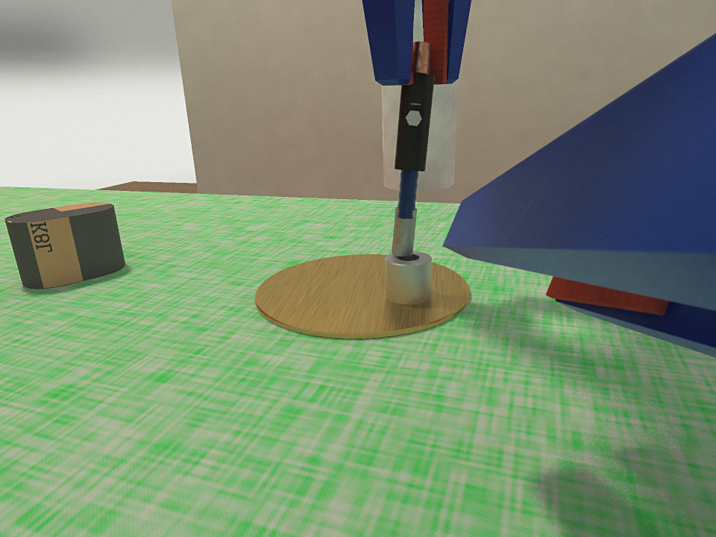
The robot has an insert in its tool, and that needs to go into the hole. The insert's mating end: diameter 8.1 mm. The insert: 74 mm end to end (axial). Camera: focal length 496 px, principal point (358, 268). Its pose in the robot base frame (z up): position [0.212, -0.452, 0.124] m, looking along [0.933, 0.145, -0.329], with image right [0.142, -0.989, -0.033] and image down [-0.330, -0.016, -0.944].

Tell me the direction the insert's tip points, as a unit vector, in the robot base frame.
[-0.07, 0.09, -0.99]
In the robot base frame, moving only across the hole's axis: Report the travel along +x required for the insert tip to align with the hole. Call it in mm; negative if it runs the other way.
-2.1
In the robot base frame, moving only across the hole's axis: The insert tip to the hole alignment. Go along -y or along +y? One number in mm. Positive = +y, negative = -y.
-2.5
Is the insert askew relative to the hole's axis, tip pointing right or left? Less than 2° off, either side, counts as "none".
Left
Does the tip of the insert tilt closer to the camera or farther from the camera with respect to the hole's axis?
Closer
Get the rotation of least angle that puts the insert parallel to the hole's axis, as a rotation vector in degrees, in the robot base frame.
[-5, -4, 0]
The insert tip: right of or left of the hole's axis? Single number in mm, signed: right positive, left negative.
-2.4
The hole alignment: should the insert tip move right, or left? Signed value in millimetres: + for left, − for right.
-2.4
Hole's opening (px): (408, 257)
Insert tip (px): (402, 254)
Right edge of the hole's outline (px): (419, 257)
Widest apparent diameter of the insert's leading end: 20 px
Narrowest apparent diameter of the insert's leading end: 5 px
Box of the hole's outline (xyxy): [397, 254, 419, 260]
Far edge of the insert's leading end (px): (402, 251)
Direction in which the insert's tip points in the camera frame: [-0.07, 0.96, 0.27]
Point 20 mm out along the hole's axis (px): (408, 205)
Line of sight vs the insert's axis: 76.4°
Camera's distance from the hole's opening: 18.9 cm
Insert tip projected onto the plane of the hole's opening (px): (402, 255)
